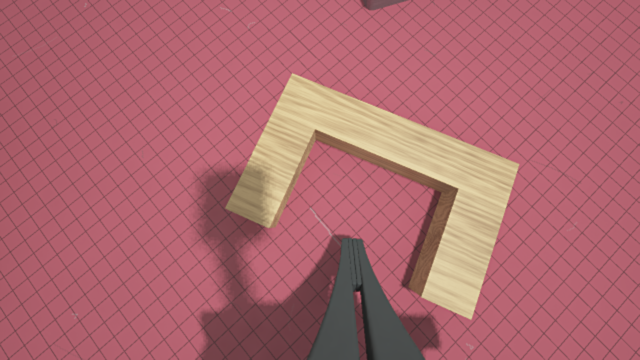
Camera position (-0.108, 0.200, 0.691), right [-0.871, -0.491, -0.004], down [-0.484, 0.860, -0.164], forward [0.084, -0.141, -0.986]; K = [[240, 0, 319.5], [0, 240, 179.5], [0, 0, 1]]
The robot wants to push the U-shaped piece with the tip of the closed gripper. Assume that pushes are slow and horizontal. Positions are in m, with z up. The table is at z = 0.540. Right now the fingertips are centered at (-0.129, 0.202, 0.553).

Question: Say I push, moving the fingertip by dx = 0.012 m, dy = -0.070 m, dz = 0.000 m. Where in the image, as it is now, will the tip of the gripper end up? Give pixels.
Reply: (388, 128)

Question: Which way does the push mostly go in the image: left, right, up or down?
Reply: up

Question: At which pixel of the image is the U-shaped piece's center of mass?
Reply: (376, 172)

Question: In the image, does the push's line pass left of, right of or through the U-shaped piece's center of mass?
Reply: Through it

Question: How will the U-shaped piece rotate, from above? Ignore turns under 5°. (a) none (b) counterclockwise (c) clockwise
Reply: a

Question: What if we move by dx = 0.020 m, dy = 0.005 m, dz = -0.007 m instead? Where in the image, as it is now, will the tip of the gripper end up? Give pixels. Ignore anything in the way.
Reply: (316, 231)

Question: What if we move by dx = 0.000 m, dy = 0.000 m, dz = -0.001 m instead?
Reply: (351, 241)
